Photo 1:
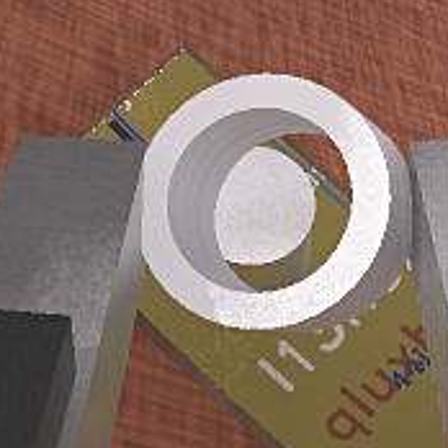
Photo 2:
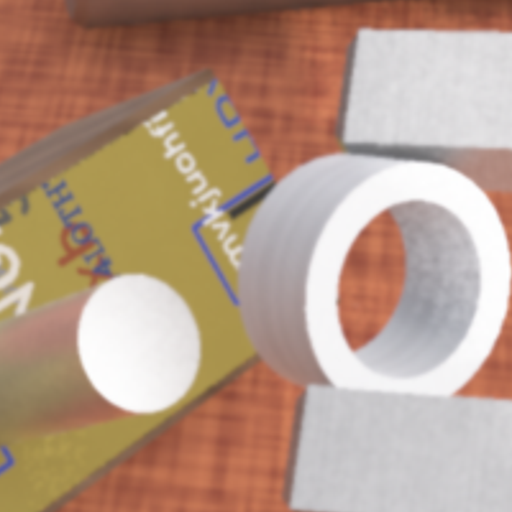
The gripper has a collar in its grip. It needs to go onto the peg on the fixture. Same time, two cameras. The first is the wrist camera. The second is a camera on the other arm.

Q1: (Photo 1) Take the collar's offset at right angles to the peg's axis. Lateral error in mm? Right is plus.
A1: 5.1 mm
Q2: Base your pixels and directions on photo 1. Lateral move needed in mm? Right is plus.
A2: -5.1 mm
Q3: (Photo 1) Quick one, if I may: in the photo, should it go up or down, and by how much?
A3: Up, 6.7 mm
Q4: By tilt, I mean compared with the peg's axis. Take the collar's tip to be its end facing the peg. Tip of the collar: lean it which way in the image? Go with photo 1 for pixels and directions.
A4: Left
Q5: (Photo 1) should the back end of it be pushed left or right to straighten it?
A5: right
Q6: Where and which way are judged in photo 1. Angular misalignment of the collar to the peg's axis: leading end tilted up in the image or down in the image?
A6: up
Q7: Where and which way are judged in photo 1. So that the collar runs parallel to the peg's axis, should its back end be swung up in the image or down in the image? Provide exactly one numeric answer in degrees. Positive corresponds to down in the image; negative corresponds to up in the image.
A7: -4
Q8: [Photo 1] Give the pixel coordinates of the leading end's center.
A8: [297, 216]
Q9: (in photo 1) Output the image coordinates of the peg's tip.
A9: [251, 204]
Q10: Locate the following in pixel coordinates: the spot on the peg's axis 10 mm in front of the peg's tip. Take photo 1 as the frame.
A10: [249, 186]
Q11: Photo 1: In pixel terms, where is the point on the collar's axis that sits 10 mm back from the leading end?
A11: [264, 202]
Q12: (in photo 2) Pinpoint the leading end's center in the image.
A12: [336, 273]
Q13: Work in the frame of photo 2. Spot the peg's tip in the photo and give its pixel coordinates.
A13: [140, 343]
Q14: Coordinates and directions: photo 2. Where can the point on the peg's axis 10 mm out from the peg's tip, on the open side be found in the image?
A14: [189, 328]
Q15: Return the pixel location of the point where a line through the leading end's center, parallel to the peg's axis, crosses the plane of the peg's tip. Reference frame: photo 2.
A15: [199, 315]
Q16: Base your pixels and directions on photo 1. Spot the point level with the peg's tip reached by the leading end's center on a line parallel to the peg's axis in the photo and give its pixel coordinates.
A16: [295, 258]
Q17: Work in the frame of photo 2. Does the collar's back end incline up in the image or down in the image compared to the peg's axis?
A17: down
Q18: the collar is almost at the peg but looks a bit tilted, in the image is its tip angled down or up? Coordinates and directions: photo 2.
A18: its tip is angled up.
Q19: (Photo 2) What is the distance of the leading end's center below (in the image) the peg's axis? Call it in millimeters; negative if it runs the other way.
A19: -1.0
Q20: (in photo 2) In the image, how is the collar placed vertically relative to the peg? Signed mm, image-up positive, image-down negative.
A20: +1.0 mm
